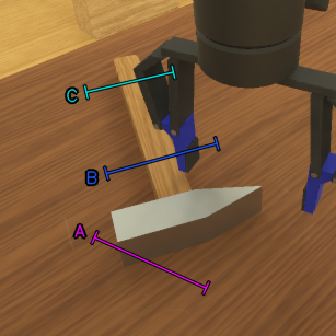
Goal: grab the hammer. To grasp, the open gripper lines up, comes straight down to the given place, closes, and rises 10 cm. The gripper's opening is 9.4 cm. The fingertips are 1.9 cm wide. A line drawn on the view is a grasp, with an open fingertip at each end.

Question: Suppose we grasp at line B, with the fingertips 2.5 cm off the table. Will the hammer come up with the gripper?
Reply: No
